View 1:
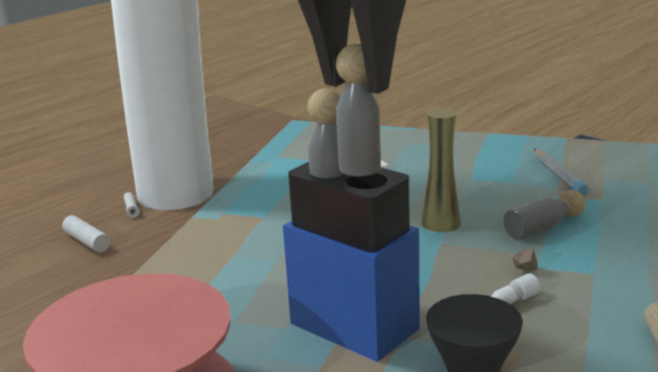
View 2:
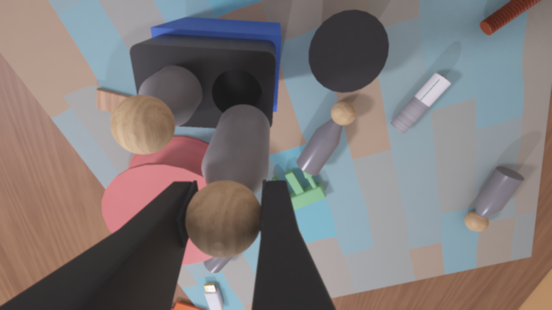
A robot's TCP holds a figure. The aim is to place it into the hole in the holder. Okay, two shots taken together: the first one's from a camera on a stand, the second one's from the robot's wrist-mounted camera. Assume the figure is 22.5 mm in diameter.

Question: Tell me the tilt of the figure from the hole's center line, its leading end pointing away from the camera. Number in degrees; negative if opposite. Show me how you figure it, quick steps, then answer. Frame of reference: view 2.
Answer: If it were straight, the figure would be seen about 25° from end-on
It's seen about 25° from end-on
Its tail end leans 25 - 25 = 0°
Final answer: 0
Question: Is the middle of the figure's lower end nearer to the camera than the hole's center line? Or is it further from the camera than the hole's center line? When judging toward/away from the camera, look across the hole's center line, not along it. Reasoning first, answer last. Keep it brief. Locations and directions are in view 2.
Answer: View 2: leading end at [244, 128], hole at [237, 94]
View 1: leading end at [360, 168], hole at [366, 180]
Let g be the gap along the axis, d the offset away from view 2's camera, and s the offset to the right in view 2
s ≈ 7.4 mm
In view 2 it looks 12.4 mm out along the axis: 0.33 g + 0.94 d - 0.08 s = 12.4
In view 1 it looks 6.8 mm out along the axis: 0.91 g - 0.24 d - 0.33 s = 6.8
Solving: g = 12.6 mm, d = 9.4 mm
Final answer: further
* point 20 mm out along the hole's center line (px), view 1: [365, 147]
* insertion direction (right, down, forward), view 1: [0.05, 0.91, 0.41]
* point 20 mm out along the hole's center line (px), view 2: [231, 110]
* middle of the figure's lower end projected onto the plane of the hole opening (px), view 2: [247, 117]
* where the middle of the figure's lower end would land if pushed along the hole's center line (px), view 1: [360, 189]
